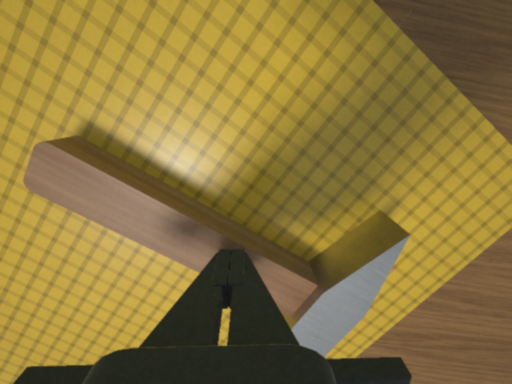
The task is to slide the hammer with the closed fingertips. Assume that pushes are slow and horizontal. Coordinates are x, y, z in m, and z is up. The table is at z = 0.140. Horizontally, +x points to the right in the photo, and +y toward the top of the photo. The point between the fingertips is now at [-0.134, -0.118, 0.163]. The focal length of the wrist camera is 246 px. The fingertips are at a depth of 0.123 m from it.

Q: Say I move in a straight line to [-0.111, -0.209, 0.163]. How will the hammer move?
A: It slides, and turns counterclockwise by about 20° (seen from above).
